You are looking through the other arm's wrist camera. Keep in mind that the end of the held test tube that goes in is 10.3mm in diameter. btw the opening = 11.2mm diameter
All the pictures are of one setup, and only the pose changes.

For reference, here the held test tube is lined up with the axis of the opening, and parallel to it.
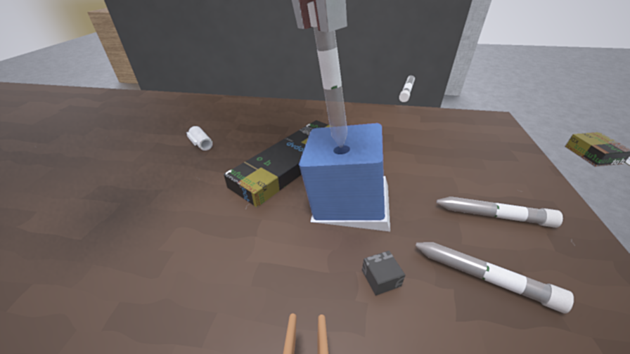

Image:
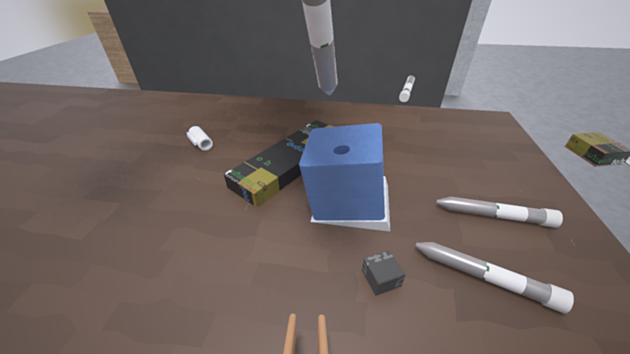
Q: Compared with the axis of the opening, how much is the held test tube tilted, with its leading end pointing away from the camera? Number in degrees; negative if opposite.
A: 34
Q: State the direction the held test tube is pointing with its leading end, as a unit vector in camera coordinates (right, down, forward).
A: [0.13, 0.31, 0.94]
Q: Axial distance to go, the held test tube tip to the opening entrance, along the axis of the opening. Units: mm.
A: 39.4 mm

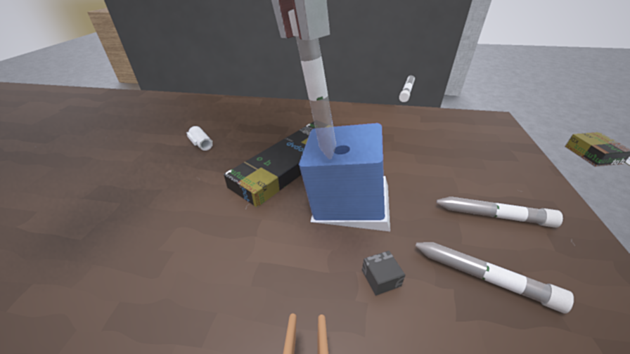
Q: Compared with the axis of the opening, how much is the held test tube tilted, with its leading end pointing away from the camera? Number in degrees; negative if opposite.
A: 0
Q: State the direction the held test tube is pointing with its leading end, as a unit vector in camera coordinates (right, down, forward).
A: [0.19, 0.78, 0.60]
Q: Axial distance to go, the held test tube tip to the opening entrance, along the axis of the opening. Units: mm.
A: 2.3 mm

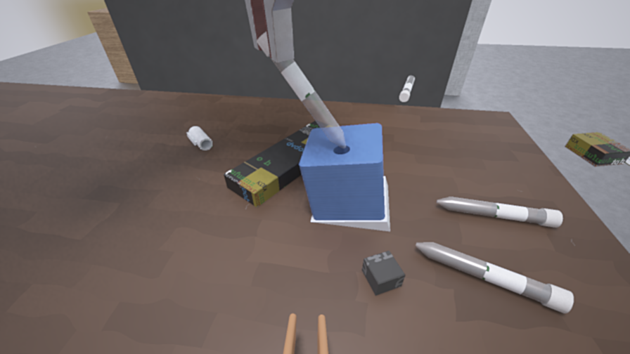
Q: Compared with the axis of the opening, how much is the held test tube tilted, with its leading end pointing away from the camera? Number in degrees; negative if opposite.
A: -14
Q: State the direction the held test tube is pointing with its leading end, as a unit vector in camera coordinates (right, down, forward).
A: [0.58, 0.75, 0.30]
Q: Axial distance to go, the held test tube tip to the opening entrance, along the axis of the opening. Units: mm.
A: 0.8 mm

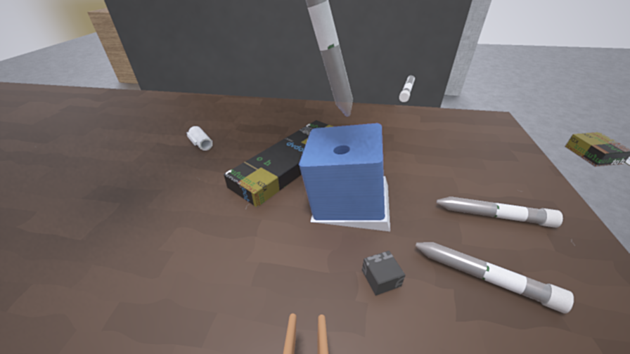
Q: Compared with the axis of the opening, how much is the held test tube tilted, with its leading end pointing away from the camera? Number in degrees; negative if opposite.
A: -2
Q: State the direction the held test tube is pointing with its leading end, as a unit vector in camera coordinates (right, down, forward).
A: [0.31, 0.78, 0.55]
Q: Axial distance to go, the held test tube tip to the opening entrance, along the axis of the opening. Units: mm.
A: 23.4 mm

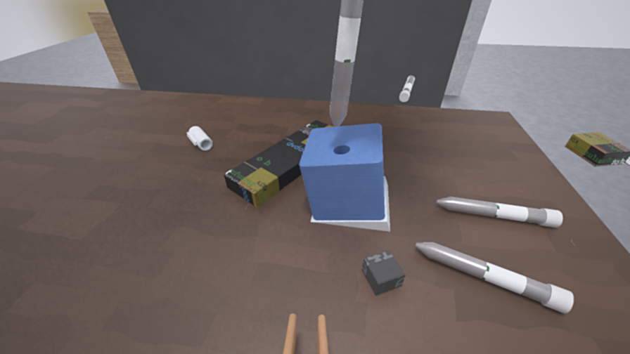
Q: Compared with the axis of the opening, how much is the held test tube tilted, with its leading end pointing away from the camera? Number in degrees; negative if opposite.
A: 0
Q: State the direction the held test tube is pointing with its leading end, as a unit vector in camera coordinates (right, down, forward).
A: [-0.07, 0.79, 0.61]
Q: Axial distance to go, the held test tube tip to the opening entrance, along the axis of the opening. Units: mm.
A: 16.8 mm

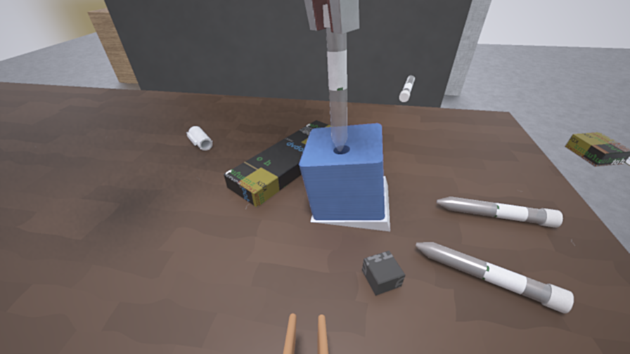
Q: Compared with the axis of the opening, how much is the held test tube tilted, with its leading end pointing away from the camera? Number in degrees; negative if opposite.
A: -5
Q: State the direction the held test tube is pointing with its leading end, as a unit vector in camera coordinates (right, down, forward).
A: [0.08, 0.84, 0.54]
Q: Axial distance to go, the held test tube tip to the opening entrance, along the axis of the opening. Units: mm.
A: 0.3 mm

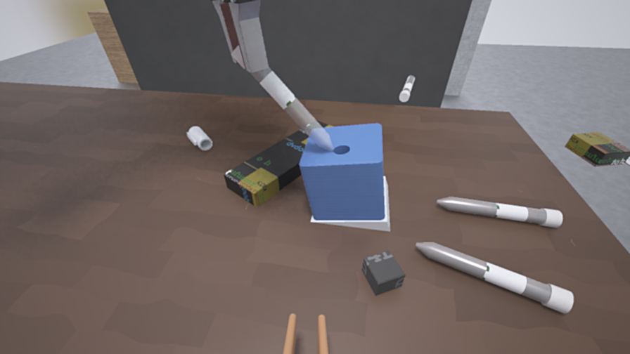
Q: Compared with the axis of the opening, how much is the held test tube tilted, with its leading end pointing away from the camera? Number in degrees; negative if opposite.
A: -12
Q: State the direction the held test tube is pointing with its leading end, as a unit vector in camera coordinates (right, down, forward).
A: [0.66, 0.68, 0.32]
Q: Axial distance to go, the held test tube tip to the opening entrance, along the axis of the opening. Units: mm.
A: 0.8 mm
